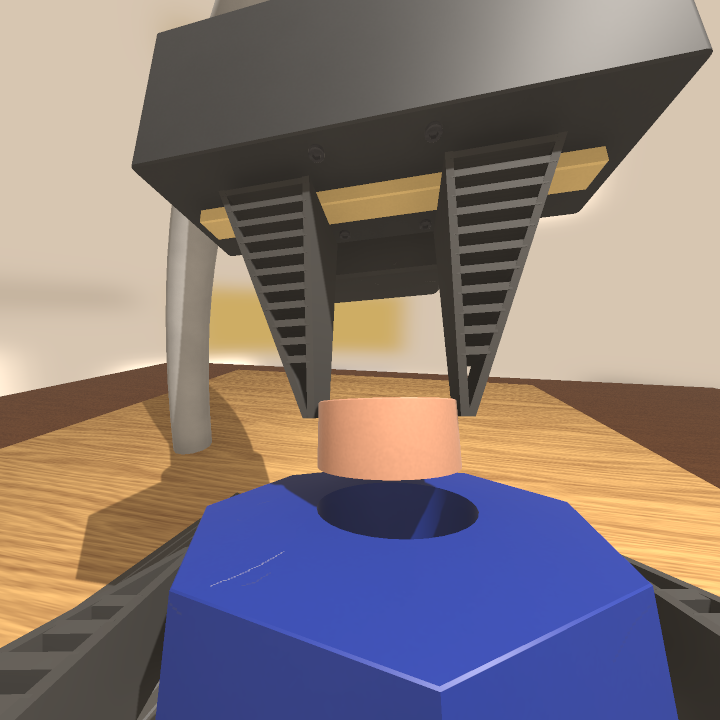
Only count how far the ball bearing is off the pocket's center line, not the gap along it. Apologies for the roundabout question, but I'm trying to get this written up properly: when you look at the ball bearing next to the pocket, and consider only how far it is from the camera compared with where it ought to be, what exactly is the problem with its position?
It's too far from the camera
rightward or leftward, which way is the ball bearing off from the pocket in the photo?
leftward
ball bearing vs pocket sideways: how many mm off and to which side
2 mm, left
